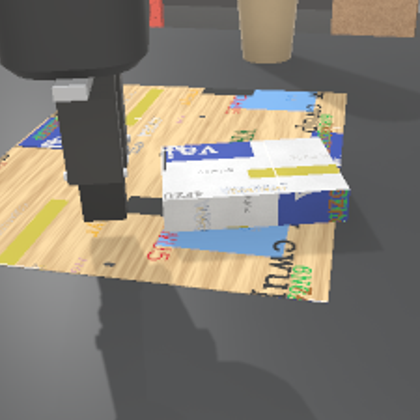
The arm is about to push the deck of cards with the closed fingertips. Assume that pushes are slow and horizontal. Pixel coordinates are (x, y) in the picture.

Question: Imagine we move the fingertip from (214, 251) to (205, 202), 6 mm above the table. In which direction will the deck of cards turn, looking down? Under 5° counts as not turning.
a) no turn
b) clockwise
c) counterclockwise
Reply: b

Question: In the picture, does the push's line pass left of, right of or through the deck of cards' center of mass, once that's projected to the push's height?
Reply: Left of it

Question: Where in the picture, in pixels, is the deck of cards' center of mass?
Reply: (247, 181)

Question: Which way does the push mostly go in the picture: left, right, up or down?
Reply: up
